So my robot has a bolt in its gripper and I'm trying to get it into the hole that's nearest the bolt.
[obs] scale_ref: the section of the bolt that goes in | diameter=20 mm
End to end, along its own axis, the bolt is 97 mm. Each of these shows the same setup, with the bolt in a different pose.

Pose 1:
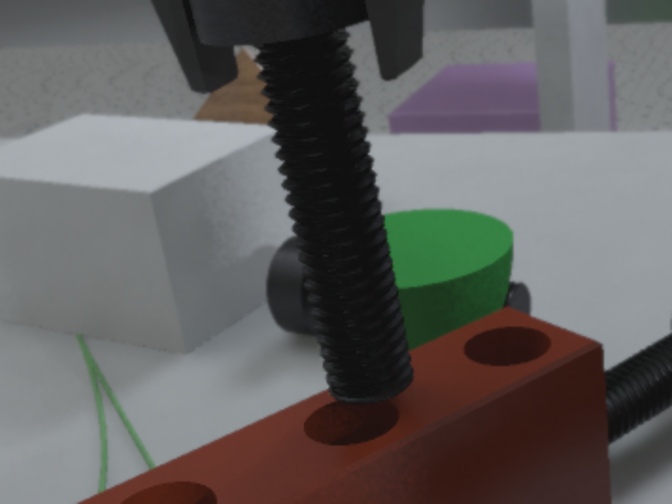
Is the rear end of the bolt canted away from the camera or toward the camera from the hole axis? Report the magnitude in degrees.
away, 1°
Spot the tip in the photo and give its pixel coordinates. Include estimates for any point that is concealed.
(371, 384)
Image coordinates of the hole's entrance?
(351, 420)

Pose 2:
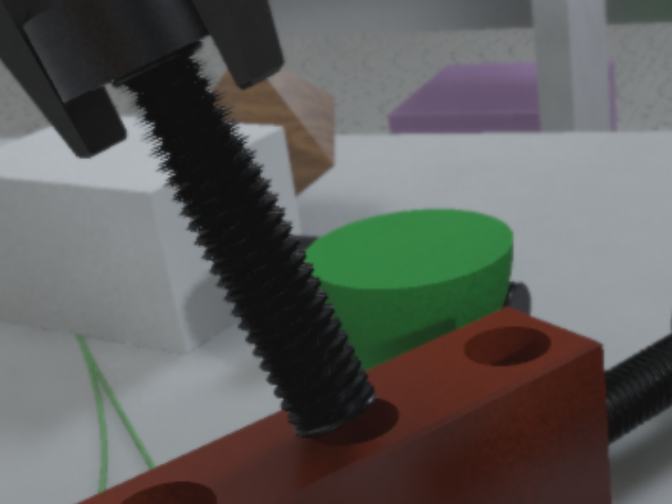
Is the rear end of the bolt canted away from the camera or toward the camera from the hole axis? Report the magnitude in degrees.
away, 10°
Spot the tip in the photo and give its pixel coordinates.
(336, 414)
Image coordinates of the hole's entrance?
(351, 420)

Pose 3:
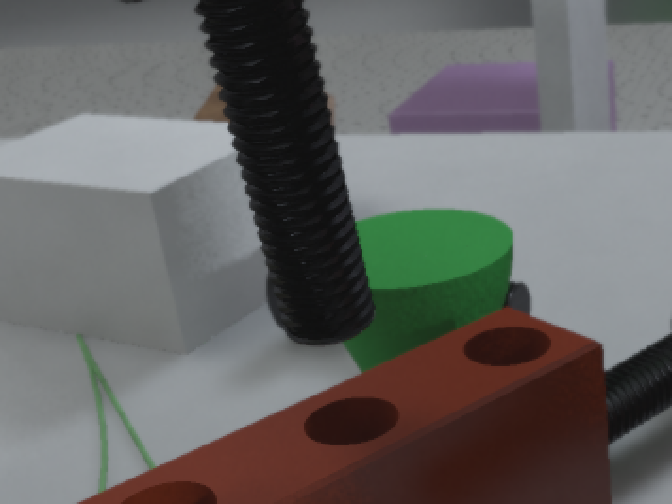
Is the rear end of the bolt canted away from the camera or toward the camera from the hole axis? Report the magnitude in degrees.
toward, 6°
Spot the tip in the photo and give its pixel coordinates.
(330, 322)
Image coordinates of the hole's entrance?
(351, 420)

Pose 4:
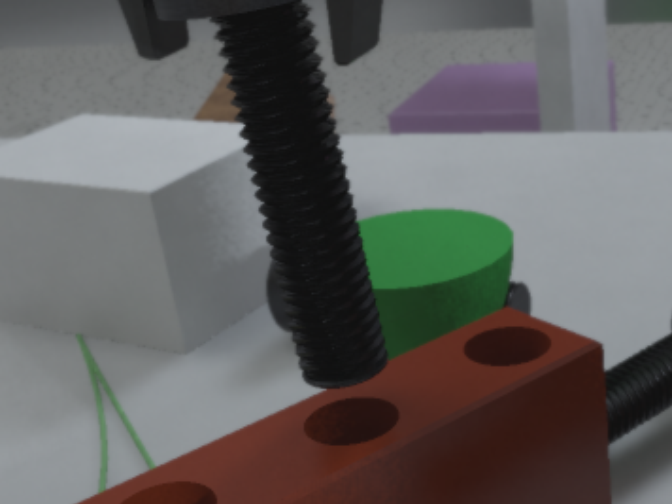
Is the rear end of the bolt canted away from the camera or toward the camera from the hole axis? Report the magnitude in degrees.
away, 2°
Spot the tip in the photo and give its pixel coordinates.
(345, 369)
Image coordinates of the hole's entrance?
(351, 420)

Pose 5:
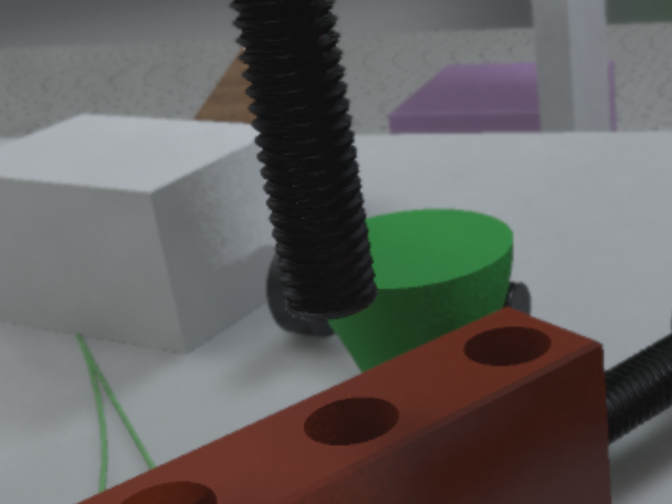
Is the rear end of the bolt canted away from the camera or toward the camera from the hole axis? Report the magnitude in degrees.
0°
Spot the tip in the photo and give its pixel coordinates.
(331, 301)
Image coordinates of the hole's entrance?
(351, 420)

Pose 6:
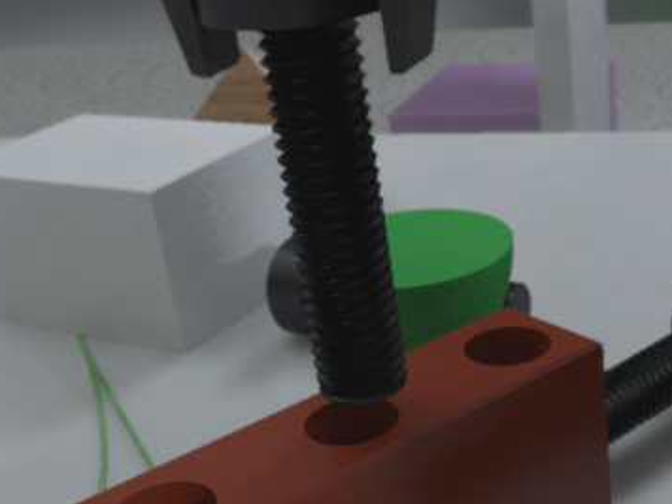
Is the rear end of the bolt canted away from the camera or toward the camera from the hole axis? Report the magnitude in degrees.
0°
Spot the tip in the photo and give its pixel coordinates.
(363, 385)
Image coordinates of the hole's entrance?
(351, 420)

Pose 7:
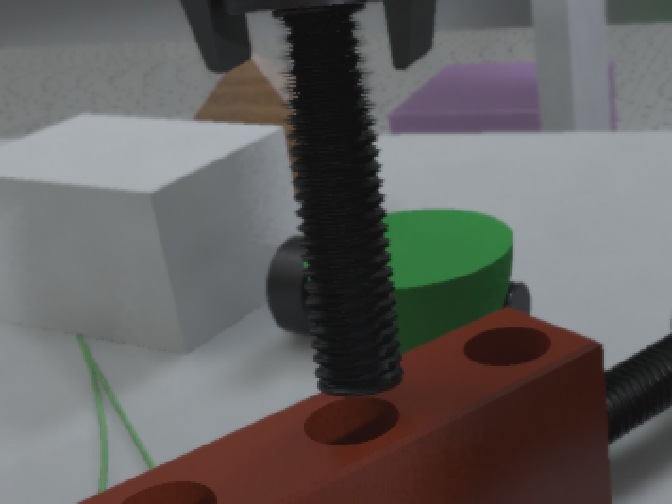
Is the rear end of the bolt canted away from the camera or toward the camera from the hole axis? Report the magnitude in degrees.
away, 10°
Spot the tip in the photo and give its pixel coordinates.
(360, 383)
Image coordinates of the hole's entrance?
(351, 420)

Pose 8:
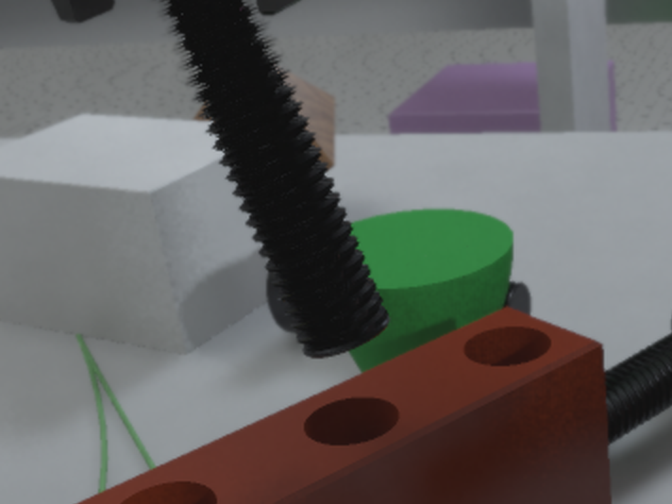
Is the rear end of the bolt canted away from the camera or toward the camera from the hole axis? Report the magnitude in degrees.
away, 8°
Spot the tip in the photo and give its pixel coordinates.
(347, 337)
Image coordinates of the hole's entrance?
(351, 420)
